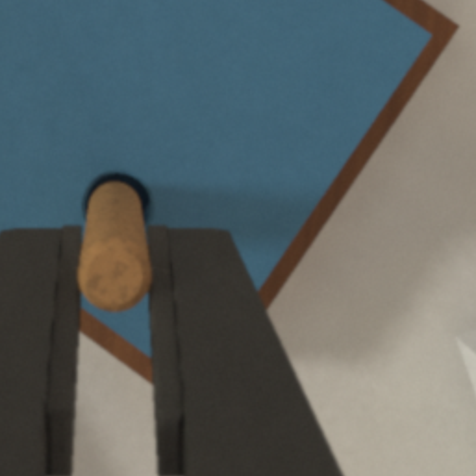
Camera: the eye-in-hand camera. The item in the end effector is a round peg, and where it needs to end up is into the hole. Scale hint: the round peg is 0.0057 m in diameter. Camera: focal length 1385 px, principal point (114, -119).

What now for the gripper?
It's lined up and straight, so slide it straight in.
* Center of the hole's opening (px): (118, 206)
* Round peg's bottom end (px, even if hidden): (114, 207)
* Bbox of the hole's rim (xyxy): [85, 172, 151, 240]
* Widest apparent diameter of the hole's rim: 67 px
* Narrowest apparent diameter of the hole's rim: 66 px
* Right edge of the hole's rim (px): (151, 206)
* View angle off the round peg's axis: 7 degrees
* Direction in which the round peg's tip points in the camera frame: [0.00, 0.12, 0.99]

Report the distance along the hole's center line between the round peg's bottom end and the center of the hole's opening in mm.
Can't tell exactly when looking along the axis: about 0 to 2 mm. A look from the side would help.
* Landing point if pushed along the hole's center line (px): (114, 207)
